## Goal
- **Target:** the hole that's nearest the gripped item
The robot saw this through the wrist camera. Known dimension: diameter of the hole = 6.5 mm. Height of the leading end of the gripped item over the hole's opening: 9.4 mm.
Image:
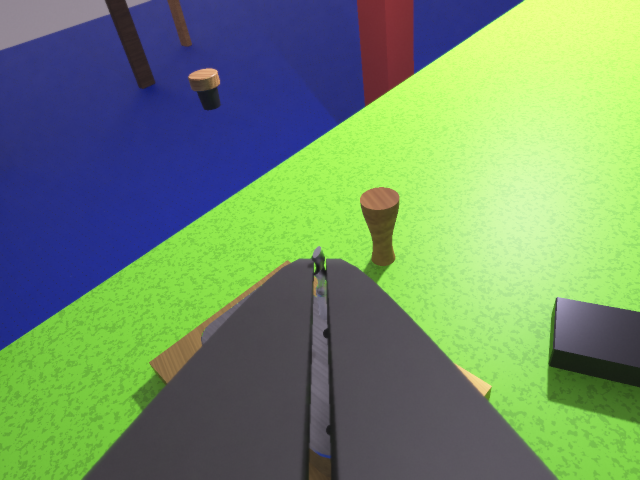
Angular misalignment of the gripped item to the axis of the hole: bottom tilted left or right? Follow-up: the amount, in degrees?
1° left
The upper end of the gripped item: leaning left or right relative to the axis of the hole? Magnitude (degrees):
1° right
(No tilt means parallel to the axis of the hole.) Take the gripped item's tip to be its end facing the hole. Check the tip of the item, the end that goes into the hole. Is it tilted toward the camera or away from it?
Away from it
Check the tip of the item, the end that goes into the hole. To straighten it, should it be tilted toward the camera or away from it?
Toward the camera
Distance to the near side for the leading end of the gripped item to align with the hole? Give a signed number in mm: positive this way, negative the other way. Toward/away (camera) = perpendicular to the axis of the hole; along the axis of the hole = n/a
2.6
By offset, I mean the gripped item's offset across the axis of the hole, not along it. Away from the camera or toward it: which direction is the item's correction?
Toward the camera.
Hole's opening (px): [329, 333]
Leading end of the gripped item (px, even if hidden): [325, 315]
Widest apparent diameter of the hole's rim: 14 px
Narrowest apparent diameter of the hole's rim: 11 px
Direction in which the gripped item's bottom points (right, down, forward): [0.06, 0.51, 0.86]
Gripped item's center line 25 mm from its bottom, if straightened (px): [317, 274]
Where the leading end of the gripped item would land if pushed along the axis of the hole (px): [327, 328]
